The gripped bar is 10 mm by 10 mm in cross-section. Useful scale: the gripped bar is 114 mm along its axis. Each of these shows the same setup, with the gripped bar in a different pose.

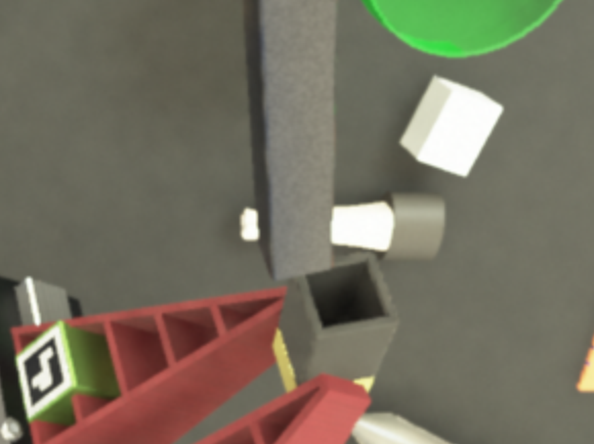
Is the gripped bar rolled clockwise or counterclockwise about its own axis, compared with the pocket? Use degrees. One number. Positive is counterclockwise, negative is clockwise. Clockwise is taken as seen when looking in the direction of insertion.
0

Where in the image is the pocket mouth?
(344, 292)

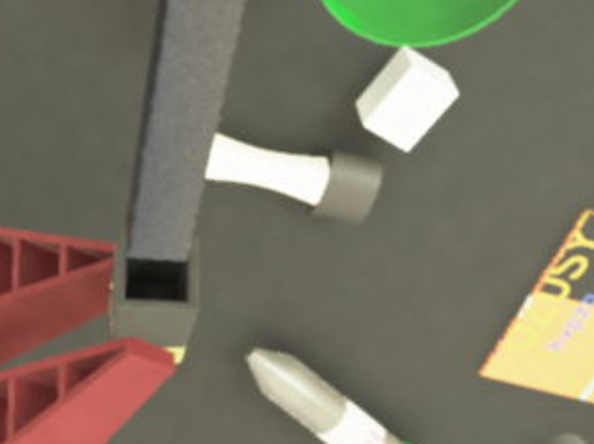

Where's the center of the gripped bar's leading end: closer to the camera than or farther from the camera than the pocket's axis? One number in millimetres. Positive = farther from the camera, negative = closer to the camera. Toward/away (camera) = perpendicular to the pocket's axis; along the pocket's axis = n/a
+2

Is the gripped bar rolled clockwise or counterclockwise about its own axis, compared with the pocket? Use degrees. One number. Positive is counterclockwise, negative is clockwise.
+1

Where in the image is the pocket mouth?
(157, 270)

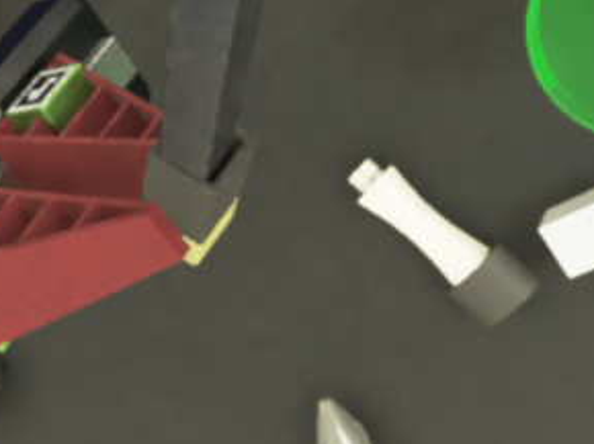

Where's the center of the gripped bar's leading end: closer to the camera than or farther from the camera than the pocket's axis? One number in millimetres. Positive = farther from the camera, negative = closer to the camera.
-2

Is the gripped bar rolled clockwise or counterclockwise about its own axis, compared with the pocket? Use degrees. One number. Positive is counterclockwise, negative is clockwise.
+2

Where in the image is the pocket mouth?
(203, 145)
